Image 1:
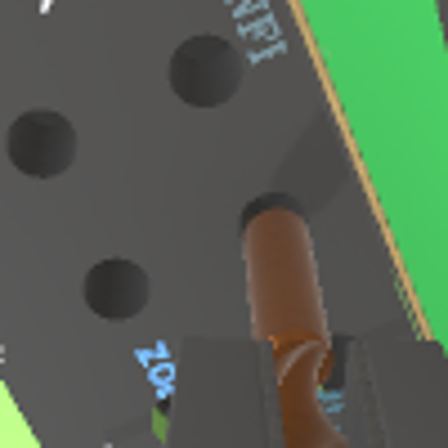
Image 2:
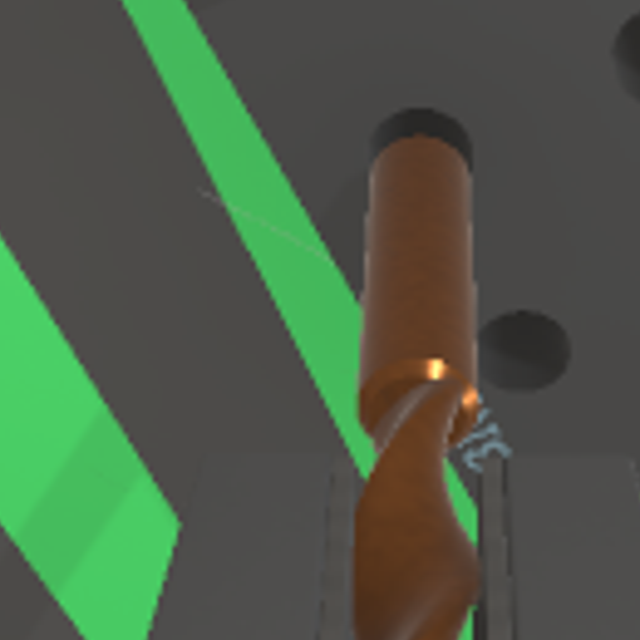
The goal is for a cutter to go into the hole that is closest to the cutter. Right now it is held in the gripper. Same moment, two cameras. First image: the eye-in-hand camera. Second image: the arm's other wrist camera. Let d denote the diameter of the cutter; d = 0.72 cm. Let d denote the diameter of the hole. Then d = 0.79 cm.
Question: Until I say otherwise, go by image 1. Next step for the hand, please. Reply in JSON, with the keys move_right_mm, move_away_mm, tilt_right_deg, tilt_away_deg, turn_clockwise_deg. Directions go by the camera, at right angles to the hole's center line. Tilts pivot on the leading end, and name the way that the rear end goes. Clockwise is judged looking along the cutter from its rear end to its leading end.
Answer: {"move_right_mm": 0.0, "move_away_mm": 0.0, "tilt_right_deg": 0, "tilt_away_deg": 0, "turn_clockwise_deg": 0}
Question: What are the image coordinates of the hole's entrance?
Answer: [274, 225]
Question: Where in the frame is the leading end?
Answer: [275, 236]
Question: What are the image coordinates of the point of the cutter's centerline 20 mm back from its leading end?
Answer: [288, 321]
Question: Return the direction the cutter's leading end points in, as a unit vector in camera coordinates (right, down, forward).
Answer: [0.04, -0.53, 0.85]
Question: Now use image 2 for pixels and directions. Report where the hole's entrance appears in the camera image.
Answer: [420, 156]
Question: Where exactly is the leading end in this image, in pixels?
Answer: [419, 175]
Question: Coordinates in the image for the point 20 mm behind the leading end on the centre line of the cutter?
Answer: [418, 329]
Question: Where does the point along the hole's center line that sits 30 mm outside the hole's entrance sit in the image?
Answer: [417, 395]
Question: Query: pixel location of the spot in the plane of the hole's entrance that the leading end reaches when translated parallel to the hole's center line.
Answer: [420, 157]
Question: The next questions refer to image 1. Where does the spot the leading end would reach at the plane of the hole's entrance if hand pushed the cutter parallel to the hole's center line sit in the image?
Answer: [274, 225]
